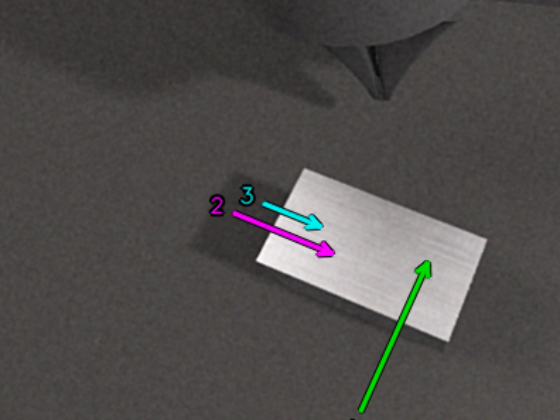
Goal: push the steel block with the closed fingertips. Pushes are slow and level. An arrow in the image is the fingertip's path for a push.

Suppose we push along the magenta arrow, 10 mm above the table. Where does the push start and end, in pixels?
From (234, 213) to (331, 253)

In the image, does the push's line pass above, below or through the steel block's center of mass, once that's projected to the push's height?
Through it

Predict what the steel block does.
It slides along with almost no turn.
